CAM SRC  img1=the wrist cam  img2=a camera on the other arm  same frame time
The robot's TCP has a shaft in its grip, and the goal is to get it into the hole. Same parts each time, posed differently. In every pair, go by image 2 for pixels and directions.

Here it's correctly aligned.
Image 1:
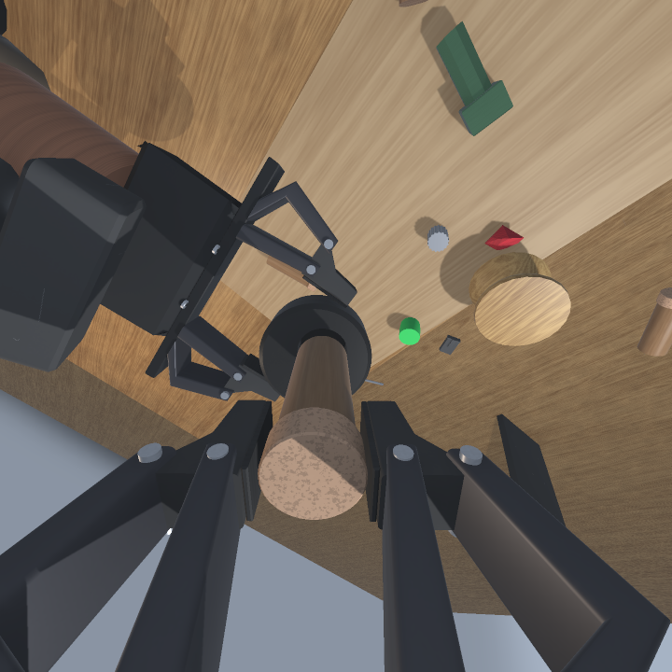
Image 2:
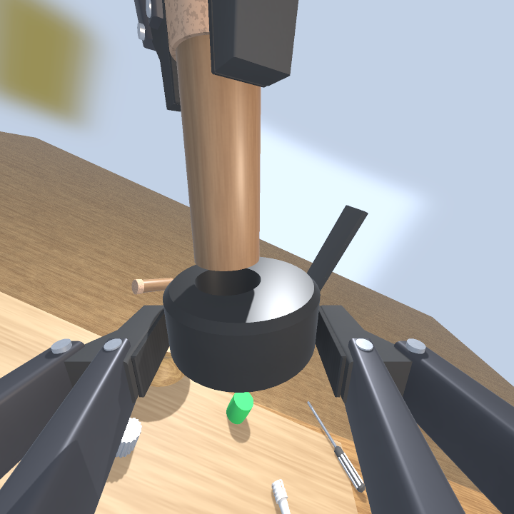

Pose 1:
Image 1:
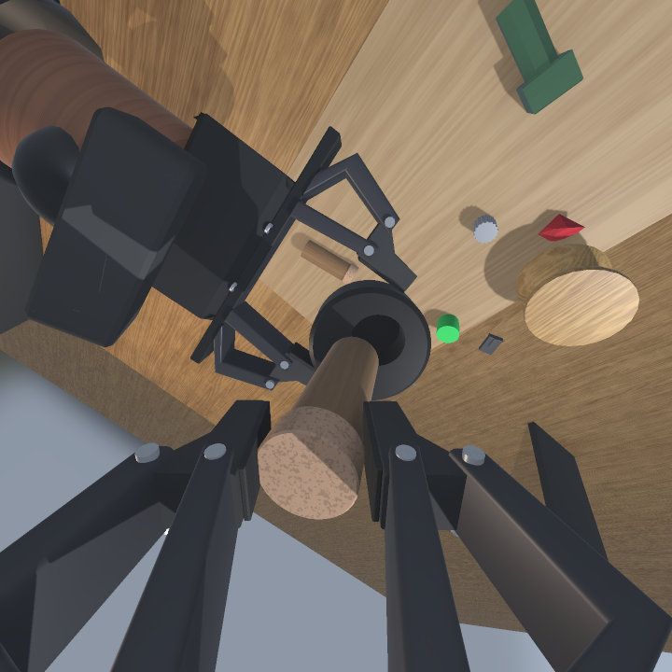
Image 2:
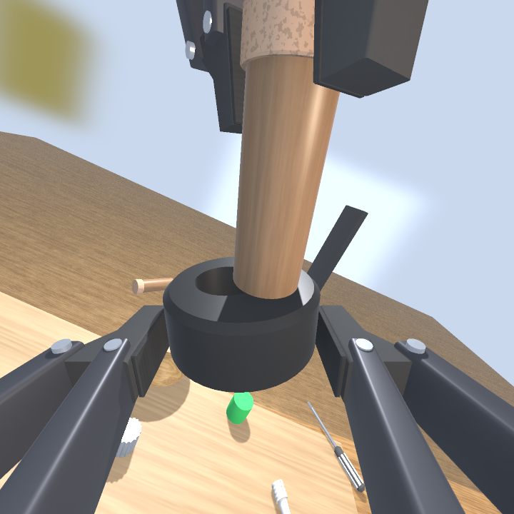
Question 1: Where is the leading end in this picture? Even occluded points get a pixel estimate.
x=265, y=278
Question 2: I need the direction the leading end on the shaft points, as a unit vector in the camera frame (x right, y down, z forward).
[-0.09, 0.89, 0.44]
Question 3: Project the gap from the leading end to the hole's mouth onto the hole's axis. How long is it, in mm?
2 mm

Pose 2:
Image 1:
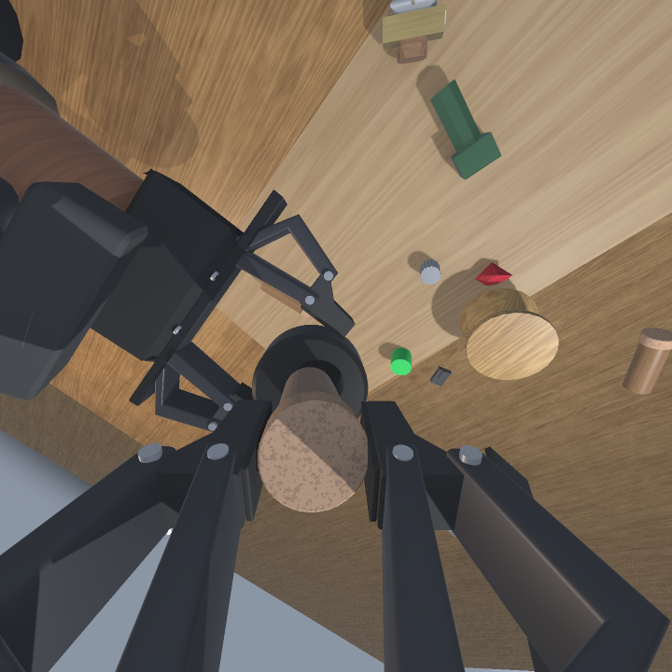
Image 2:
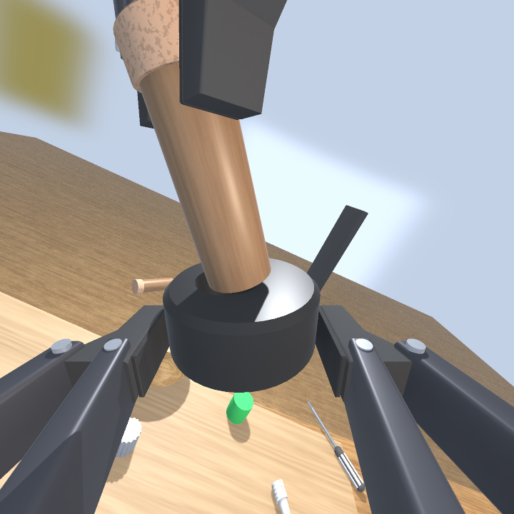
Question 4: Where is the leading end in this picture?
x=239, y=274
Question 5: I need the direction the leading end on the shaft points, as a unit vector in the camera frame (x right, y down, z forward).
[0.21, 0.89, 0.39]
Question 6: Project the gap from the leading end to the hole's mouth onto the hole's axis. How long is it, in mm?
3 mm

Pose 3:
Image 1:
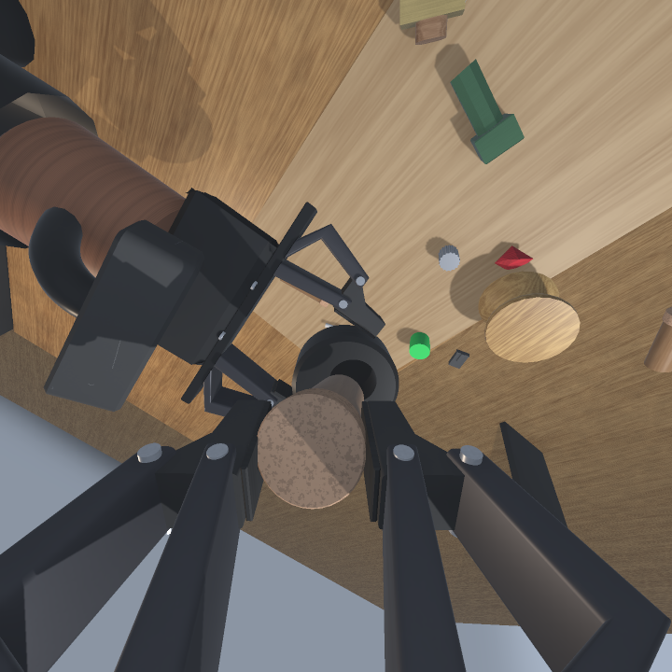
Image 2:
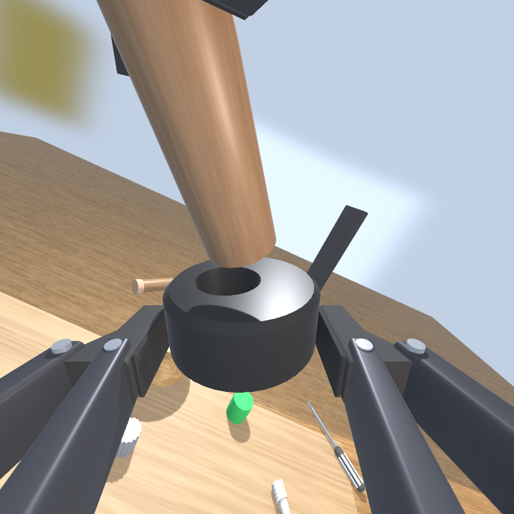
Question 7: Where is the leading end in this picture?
x=241, y=244
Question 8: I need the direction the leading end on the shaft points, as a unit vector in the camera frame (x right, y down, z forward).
[0.21, 0.78, 0.59]
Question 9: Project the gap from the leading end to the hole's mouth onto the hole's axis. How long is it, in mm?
16 mm

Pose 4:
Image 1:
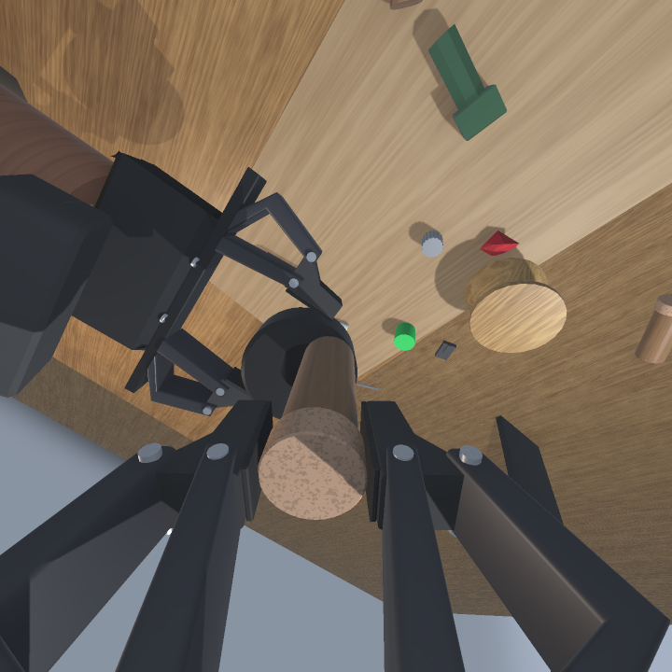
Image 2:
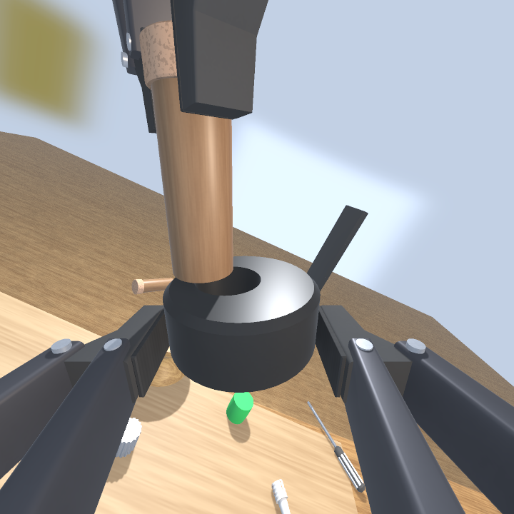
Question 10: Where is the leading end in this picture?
x=203, y=268
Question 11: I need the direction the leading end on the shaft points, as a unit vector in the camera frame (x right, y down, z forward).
[-0.02, 0.93, 0.36]
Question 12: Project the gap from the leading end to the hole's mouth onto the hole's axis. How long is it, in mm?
2 mm
